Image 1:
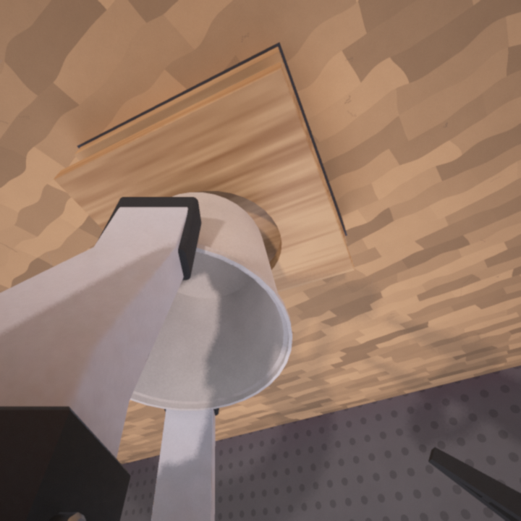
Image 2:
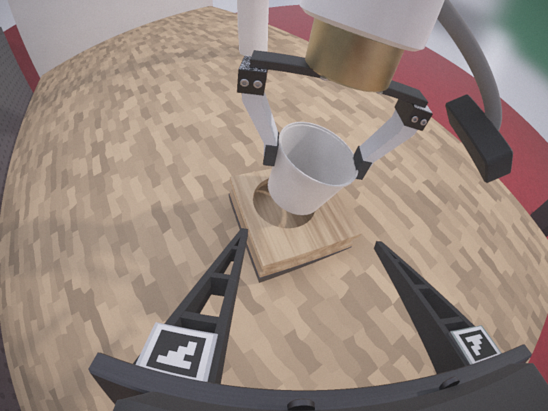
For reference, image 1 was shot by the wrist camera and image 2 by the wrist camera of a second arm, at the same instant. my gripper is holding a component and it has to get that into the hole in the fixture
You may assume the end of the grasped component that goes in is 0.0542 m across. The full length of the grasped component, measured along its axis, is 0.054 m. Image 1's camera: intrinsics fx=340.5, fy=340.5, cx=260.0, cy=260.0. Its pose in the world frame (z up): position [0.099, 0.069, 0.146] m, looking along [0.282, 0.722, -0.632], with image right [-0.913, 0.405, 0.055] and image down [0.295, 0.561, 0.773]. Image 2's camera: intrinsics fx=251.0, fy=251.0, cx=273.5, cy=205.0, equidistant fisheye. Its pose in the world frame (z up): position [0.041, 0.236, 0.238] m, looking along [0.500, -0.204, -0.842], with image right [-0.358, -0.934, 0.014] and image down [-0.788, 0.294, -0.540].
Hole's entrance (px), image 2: (284, 200)
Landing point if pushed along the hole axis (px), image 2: (292, 197)
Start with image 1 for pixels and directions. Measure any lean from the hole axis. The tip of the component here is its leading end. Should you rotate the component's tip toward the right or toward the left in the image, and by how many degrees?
Toward the left, 2°
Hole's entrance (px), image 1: (216, 246)
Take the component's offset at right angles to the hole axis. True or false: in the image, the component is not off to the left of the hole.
False
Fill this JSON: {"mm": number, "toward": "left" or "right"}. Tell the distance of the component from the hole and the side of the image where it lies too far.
{"mm": 6.3, "toward": "left"}
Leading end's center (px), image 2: (295, 190)
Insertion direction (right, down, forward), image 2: [-0.14, 0.57, 0.81]
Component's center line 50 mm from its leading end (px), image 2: (318, 154)
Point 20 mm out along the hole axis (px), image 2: (288, 187)
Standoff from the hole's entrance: 11.4 mm
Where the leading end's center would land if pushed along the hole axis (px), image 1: (205, 234)
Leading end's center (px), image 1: (202, 250)
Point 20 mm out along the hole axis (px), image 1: (212, 277)
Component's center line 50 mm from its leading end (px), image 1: (180, 333)
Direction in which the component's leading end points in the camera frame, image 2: [-0.32, 0.54, 0.78]
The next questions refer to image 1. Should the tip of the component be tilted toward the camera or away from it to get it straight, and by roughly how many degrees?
Toward the camera, 10°
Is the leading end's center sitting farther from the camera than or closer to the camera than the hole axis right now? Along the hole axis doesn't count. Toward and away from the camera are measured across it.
Closer
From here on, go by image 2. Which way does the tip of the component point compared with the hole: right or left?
Left
